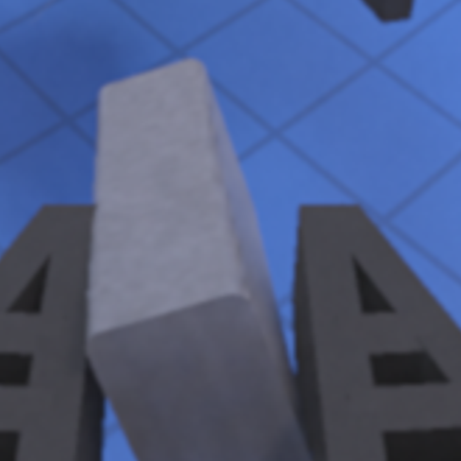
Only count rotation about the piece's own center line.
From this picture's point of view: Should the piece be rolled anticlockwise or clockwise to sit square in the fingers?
clockwise
